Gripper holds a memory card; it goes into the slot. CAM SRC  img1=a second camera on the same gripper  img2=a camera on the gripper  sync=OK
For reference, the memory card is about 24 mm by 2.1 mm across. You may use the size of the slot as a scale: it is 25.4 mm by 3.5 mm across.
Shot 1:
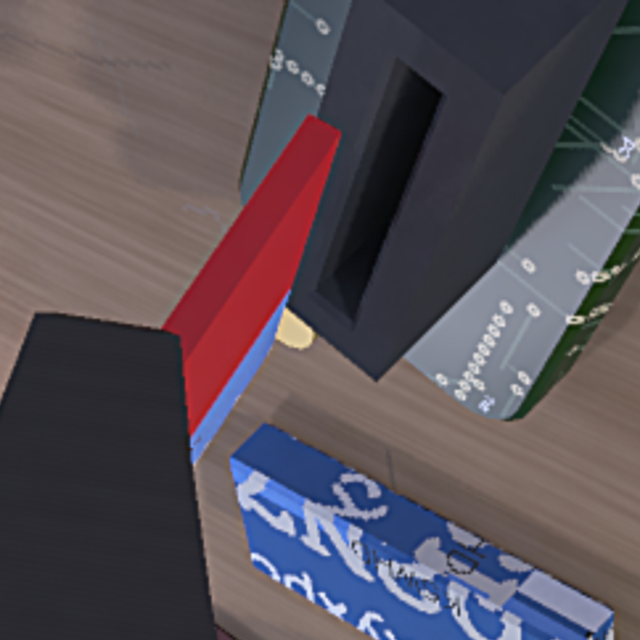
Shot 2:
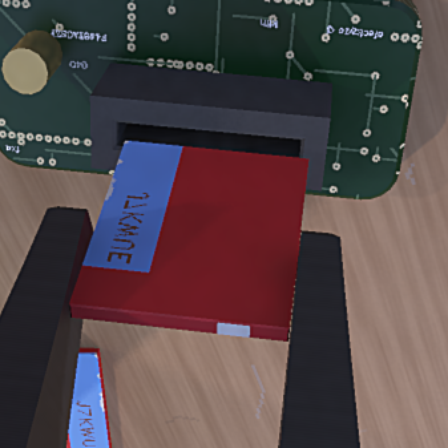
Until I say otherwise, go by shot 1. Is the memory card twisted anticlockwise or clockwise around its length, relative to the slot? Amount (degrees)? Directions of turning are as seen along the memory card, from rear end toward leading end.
0°
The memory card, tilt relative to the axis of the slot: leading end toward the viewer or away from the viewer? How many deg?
Away, 3°
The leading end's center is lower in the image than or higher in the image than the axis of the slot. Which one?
Higher
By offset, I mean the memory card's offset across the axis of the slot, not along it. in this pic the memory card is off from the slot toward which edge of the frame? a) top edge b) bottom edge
a
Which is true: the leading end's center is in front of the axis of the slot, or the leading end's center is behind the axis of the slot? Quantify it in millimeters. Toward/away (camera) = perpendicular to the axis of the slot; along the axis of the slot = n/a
In front, 2 mm
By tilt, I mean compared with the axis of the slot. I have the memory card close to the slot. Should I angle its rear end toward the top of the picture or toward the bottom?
Top
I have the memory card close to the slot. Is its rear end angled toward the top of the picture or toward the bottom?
Bottom
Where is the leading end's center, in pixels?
(289, 239)
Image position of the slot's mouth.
(368, 205)
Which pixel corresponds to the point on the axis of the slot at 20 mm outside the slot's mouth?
(157, 406)
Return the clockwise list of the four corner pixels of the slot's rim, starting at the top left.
(392, 59), (438, 96), (348, 326), (310, 294)
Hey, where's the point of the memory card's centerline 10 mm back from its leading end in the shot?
(208, 360)
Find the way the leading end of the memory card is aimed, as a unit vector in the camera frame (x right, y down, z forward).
[0.51, -0.80, 0.33]
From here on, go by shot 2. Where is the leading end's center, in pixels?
(216, 155)
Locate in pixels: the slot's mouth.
(207, 143)
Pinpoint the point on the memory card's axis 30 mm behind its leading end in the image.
(181, 311)
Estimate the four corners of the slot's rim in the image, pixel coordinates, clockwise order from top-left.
(115, 123), (301, 140), (298, 164), (115, 146)
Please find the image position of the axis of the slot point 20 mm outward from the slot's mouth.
(187, 207)
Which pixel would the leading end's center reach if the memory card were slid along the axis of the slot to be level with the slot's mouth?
(222, 136)
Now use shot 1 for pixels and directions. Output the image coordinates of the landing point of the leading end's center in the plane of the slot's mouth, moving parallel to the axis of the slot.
(359, 174)
